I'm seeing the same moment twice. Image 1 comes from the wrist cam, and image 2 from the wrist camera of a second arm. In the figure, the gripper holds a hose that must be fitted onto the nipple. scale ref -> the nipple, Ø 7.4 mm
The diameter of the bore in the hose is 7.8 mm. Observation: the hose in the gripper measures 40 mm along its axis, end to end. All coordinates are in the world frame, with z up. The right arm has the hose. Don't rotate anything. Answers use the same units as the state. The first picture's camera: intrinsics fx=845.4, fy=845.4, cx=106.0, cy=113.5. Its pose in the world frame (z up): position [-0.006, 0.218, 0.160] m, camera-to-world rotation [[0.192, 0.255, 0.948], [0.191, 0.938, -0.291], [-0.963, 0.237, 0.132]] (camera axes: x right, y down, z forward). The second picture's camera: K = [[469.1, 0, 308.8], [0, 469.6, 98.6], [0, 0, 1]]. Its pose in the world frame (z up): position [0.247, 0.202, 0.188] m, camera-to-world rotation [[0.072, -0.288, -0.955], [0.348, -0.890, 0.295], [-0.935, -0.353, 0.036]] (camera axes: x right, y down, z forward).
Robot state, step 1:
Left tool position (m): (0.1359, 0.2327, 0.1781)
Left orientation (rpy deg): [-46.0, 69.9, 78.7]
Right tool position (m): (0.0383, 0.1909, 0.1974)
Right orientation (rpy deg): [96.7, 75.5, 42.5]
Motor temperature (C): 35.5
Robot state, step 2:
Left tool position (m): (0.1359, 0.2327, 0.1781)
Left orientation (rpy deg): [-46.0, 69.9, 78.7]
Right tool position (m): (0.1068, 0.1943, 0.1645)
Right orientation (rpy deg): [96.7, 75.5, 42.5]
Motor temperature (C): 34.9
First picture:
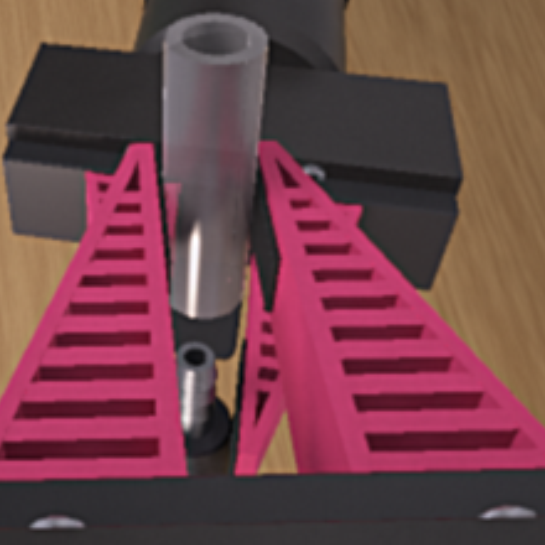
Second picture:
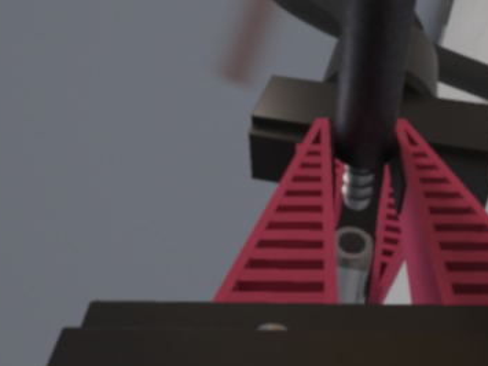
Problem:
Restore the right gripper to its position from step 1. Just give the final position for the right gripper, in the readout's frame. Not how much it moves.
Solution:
(0.0383, 0.1909, 0.1974)
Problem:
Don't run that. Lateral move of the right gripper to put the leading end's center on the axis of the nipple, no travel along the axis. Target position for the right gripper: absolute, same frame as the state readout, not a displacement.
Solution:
(0.1085, 0.1922, 0.1645)
